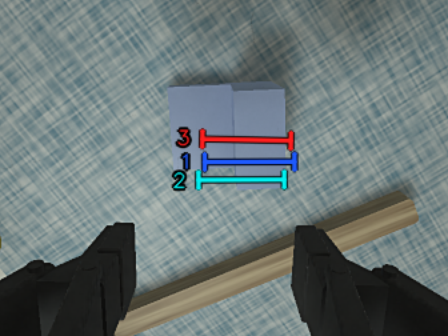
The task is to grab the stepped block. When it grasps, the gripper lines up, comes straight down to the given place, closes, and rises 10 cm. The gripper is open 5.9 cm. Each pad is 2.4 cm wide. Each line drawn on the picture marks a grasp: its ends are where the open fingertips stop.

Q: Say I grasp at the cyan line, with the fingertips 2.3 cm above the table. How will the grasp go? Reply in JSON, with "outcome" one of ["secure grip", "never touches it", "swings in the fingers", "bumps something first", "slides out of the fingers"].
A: {"outcome": "secure grip"}
